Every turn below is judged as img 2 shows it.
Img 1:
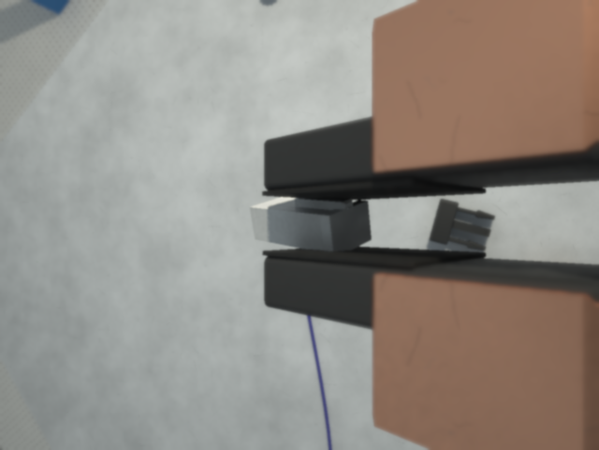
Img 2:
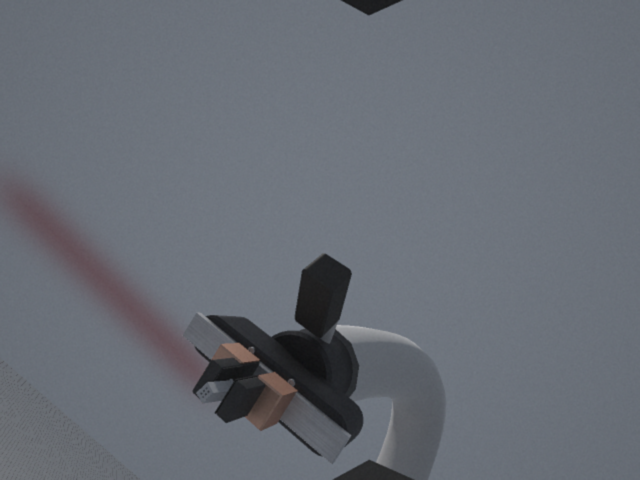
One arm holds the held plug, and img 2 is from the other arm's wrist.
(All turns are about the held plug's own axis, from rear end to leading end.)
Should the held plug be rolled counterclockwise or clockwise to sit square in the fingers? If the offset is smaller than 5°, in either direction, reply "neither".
Counterclockwise
